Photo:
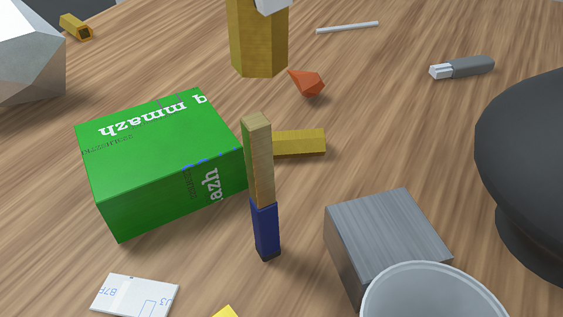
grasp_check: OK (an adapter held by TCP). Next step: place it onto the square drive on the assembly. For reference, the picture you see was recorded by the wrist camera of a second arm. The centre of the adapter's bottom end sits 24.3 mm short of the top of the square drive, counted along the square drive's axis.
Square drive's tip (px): (255, 119)
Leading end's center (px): (259, 66)
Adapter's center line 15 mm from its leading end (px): (257, 22)
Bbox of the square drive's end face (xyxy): [241, 110, 269, 128]
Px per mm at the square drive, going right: 2.6
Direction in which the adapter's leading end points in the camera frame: [0.00, 0.75, 0.66]
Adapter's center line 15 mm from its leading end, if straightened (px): (256, 23)
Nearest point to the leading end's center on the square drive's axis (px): (249, 63)
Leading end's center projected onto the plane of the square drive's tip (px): (264, 122)

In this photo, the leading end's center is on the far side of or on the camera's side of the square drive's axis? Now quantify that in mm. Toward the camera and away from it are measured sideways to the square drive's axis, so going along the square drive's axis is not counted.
Camera's side, 2.2 mm

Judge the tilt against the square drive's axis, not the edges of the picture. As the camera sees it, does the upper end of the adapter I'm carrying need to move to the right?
No

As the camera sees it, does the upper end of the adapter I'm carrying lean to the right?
Yes

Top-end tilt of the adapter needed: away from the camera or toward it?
The top end needs tilting 2° toward the camera.

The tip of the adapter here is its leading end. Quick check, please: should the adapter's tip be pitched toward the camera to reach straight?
No

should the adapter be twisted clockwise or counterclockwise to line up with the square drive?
counterclockwise

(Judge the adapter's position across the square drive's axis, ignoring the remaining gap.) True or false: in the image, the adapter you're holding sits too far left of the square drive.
False

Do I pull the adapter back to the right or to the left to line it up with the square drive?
left
